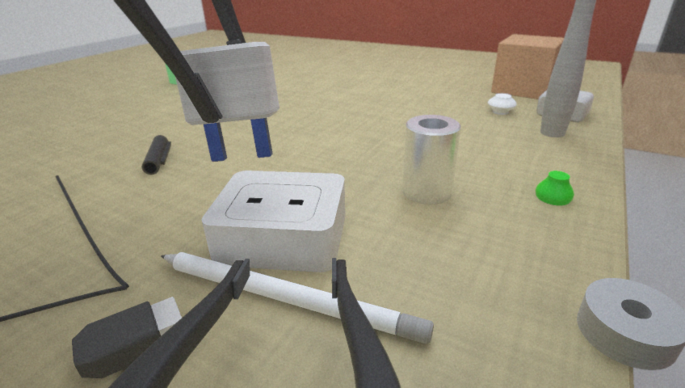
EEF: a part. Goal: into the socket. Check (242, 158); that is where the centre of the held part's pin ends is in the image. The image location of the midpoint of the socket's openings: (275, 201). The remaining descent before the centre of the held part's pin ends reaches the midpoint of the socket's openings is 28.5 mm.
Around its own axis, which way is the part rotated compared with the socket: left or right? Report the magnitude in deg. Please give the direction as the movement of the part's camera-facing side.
3° right

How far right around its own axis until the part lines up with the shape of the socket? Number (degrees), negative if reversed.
-3

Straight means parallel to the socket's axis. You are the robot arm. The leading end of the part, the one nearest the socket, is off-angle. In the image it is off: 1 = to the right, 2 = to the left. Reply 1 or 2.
1

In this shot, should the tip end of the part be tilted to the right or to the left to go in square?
It should be tilted to the left.

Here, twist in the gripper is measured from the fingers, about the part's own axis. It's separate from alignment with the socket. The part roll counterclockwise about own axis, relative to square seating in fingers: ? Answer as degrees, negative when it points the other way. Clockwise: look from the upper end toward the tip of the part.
20

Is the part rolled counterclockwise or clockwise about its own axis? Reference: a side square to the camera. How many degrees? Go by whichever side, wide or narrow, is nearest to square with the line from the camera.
21° clockwise

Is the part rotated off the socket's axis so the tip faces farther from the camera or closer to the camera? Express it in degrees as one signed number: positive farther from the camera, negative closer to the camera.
-12

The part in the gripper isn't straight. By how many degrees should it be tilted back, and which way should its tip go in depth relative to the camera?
12°, tip away from the camera

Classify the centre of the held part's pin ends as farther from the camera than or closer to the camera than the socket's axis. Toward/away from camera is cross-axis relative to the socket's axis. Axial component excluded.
Closer

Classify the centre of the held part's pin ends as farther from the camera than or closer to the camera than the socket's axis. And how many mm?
5.2 mm closer
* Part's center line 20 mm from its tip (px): (233, 115)
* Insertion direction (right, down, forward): [0.03, 0.86, 0.51]
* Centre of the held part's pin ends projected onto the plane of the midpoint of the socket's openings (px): (250, 210)
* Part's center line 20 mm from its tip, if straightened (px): (235, 117)
